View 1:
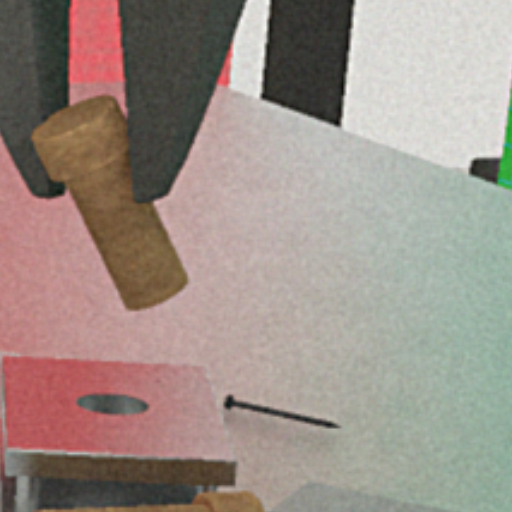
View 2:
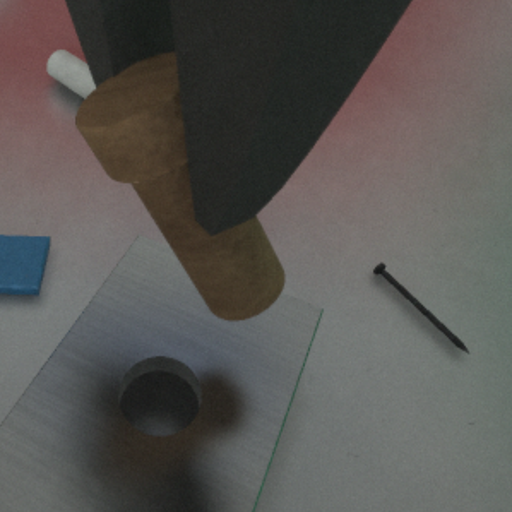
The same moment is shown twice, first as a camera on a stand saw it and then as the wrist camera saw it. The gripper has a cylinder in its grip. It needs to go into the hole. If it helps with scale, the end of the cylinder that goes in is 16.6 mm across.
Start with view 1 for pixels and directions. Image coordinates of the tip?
[156, 292]
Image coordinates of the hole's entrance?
[112, 404]
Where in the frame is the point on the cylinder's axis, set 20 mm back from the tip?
[121, 219]
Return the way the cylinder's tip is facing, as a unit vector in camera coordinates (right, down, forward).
[0.43, 0.82, 0.37]
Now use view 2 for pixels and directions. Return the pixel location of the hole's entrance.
[160, 394]
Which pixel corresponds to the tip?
[244, 286]
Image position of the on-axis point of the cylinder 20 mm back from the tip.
[203, 212]
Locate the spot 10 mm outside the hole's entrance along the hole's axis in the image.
[161, 368]
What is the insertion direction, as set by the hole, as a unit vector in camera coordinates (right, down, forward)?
[-0.05, 0.76, 0.64]
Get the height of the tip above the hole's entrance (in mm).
23.2
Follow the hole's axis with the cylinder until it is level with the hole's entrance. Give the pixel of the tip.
[231, 350]
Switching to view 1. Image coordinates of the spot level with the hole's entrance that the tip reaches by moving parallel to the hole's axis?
[149, 386]
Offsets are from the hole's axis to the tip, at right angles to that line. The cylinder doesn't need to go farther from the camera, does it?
No, it doesn't.
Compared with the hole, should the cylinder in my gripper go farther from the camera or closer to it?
It should go closer to the camera.
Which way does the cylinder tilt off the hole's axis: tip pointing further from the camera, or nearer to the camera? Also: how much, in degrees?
8 degrees further
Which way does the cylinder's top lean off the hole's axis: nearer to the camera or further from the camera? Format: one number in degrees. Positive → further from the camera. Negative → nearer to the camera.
-8
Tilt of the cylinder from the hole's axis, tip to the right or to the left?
right
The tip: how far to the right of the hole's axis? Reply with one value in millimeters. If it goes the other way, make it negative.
+8.2
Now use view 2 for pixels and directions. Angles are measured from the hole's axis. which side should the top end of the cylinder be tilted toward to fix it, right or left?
right
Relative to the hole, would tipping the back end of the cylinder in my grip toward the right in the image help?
Yes
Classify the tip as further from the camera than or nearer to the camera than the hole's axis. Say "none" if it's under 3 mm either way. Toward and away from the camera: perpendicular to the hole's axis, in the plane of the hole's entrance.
further
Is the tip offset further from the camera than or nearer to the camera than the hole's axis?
further
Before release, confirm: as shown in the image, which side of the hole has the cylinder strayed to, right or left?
Right
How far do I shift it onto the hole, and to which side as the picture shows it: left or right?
13.9 mm to the left
